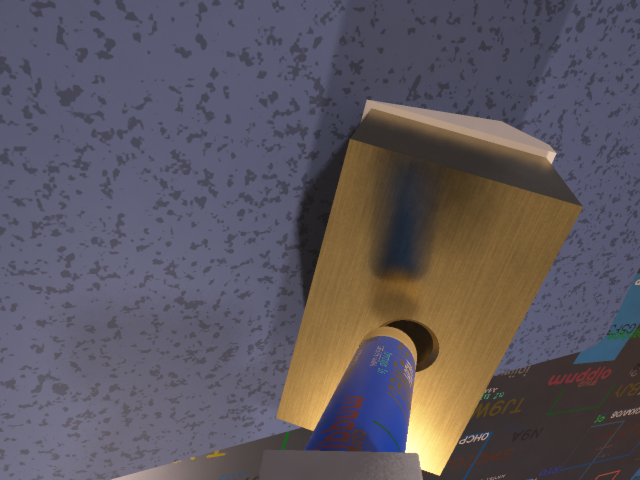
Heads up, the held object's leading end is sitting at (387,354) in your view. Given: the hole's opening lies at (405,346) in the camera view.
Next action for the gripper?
Swing the held object's rear end 2.4 degrees right and 19.8 degrees away from the camera, pivoting on its leading end. Shift the held object 4.8 mm right and 4.9 mm away from the camera. Then guide it straight in.
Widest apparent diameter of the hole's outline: 56 px
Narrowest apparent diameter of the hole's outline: 44 px
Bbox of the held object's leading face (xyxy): [362, 329, 413, 378]
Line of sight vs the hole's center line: 37.0 degrees
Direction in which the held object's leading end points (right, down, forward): [0.23, -0.08, 0.97]
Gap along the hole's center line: 11.3 mm
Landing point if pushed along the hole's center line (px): (391,331)
